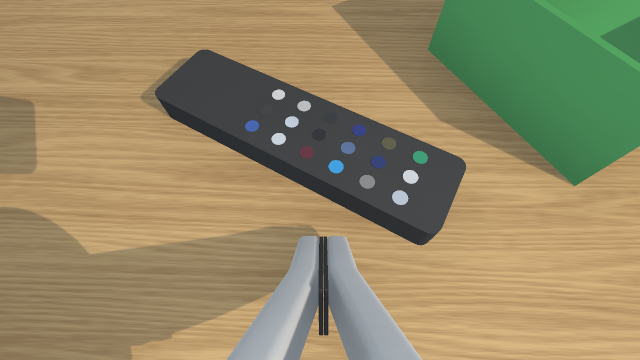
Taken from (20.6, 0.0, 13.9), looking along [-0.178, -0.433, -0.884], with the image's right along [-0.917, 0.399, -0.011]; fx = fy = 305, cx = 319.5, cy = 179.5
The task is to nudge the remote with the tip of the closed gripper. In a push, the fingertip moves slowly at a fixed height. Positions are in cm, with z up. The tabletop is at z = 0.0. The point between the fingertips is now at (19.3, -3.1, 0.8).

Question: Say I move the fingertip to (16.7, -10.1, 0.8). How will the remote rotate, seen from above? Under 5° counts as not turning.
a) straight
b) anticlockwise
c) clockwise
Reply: b

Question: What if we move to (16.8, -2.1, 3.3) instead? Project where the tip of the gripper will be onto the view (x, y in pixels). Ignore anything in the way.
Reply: (398, 234)

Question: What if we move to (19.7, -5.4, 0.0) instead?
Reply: (296, 218)
